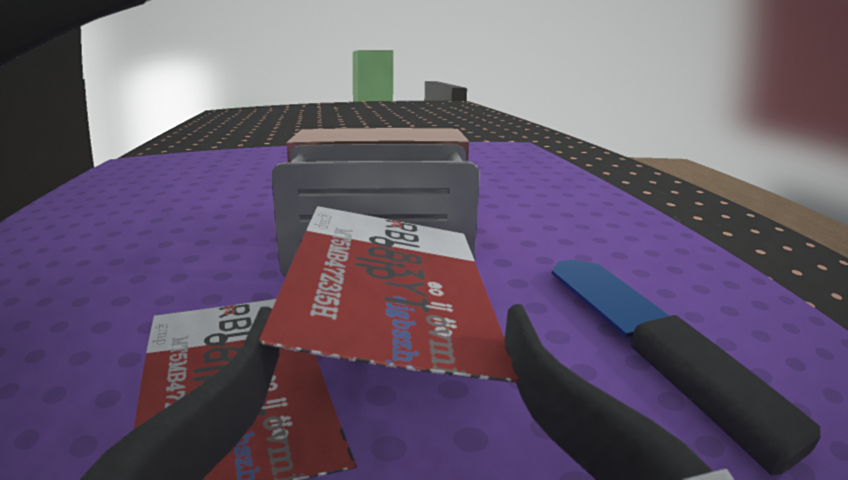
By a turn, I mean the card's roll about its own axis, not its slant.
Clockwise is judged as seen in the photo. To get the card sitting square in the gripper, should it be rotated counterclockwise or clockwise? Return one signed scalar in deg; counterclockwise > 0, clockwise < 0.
12
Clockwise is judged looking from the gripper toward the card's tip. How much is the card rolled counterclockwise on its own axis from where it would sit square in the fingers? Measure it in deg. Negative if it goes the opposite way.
-12
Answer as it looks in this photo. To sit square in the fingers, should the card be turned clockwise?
No
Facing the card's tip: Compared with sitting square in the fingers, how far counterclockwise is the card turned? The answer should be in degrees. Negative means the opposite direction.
12
